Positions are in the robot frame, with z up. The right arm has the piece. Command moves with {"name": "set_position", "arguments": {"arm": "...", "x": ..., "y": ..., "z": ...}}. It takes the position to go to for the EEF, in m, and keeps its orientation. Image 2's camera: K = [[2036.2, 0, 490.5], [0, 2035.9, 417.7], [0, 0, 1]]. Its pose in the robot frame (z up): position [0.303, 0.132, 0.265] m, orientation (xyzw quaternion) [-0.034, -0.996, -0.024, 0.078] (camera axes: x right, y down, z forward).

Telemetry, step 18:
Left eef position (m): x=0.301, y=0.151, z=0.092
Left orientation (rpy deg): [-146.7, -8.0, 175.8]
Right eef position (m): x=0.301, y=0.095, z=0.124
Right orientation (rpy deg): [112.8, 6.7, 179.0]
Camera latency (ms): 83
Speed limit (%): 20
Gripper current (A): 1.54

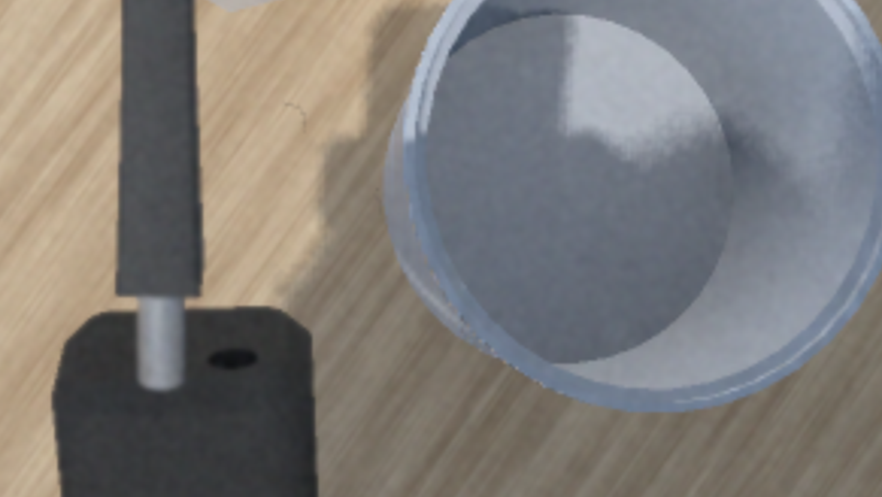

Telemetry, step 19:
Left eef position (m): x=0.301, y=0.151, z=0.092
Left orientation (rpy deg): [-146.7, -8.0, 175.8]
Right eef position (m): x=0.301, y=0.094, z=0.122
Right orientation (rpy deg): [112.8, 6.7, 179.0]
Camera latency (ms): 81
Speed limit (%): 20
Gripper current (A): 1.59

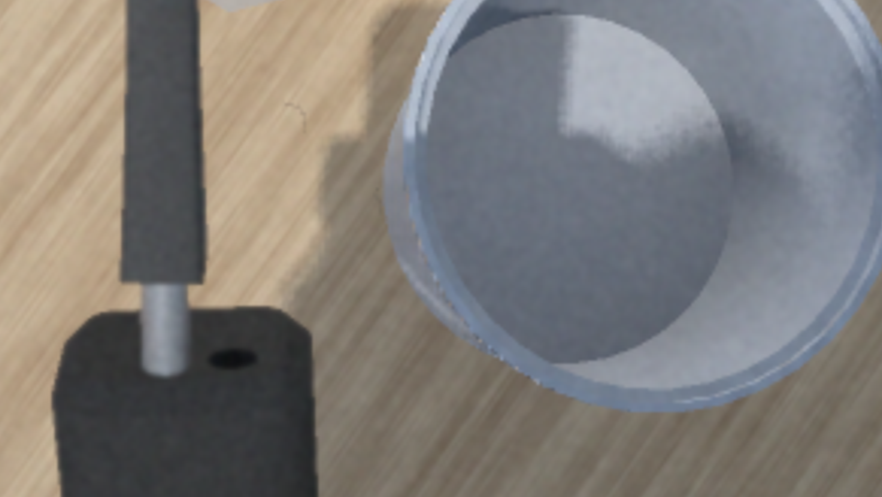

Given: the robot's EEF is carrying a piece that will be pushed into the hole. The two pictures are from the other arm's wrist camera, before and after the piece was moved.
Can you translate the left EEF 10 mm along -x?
{"name": "set_position", "arguments": {"arm": "left", "x": 0.291, "y": 0.151, "z": 0.092}}
